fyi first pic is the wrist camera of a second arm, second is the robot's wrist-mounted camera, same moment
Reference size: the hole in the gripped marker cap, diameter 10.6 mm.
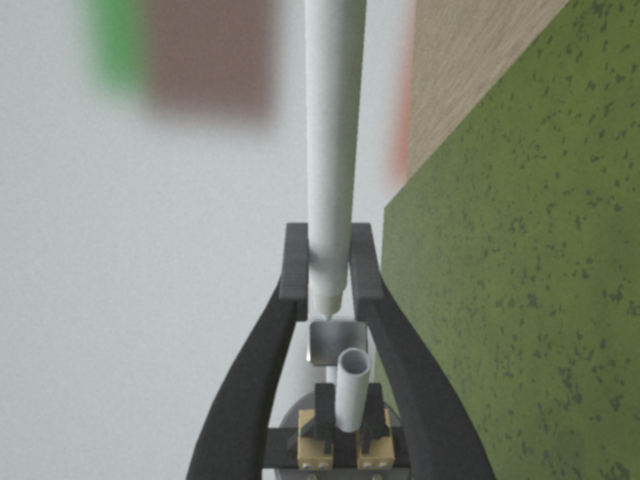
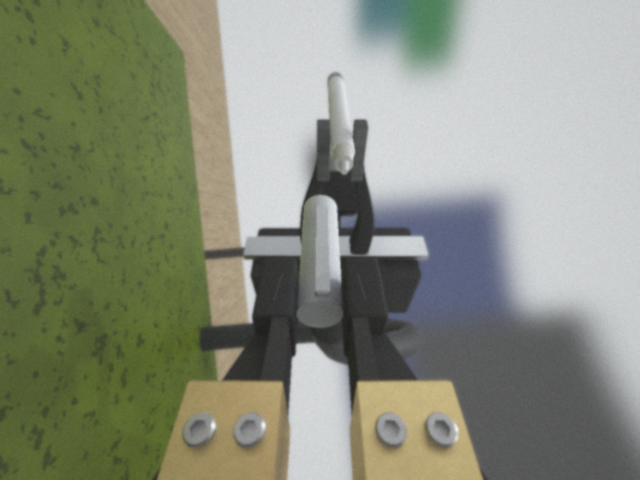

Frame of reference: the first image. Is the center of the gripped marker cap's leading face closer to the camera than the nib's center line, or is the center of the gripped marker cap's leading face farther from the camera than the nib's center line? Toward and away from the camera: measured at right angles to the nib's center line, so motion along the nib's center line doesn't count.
farther
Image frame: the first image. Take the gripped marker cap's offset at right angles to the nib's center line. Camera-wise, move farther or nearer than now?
Nearer
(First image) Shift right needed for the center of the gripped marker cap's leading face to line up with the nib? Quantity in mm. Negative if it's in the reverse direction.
-10.9
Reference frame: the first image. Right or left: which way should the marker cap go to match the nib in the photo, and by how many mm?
Left, 10.9 mm
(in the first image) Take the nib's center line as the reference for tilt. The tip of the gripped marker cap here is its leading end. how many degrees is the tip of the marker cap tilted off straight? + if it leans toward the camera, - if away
+3°
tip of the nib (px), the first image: (327, 317)
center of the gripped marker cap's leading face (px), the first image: (354, 362)
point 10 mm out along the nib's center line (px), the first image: (326, 335)
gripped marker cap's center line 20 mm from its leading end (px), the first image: (351, 387)
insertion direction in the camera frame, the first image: [0.01, -0.76, -0.65]
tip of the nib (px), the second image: (344, 171)
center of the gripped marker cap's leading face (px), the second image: (320, 208)
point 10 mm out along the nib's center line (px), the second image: (345, 184)
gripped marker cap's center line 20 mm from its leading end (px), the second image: (320, 242)
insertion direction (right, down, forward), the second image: [0.00, -0.71, 0.71]
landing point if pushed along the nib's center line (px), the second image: (320, 170)
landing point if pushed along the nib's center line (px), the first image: (359, 316)
